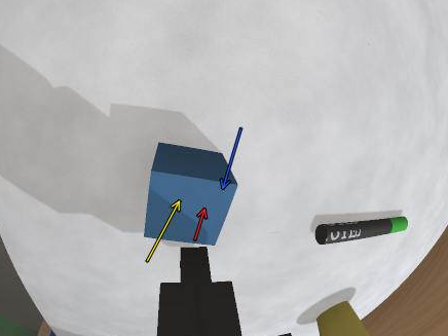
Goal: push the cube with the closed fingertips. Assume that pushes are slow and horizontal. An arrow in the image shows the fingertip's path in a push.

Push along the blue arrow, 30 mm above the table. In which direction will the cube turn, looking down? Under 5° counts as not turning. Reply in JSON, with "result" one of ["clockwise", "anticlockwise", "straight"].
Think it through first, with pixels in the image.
The push goes from (240, 128) to (222, 188).
In the image, it goes mostly down.
The center of mass is at (185, 192). Projected to the push's height, it's at (186, 206).
The push's line passes right of the center of mass.
Pushing down, right of the center of mass, turns it clockwise.
Answer: {"result": "clockwise"}
